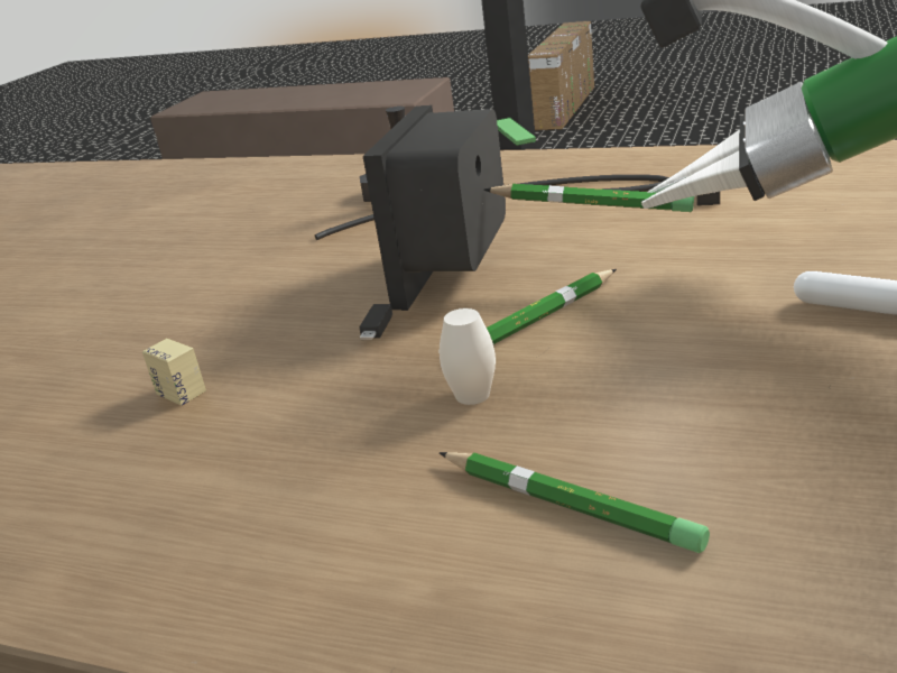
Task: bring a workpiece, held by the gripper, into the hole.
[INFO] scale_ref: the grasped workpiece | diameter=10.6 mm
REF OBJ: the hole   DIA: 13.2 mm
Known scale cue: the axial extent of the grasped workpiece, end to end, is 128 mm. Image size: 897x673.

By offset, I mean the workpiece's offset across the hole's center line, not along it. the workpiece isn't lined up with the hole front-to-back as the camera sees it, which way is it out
back, away from the camera
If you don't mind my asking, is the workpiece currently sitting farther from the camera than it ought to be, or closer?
farther
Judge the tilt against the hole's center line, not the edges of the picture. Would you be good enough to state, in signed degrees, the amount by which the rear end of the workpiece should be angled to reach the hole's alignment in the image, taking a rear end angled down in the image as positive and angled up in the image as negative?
-6°
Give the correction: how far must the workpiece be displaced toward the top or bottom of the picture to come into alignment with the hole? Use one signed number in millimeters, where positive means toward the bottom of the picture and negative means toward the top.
-14.7 mm
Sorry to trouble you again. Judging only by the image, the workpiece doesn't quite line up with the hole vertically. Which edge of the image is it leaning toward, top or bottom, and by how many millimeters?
Bottom, 14.7 mm
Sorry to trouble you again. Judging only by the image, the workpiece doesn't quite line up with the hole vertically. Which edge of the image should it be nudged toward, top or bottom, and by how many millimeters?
Top, 14.7 mm
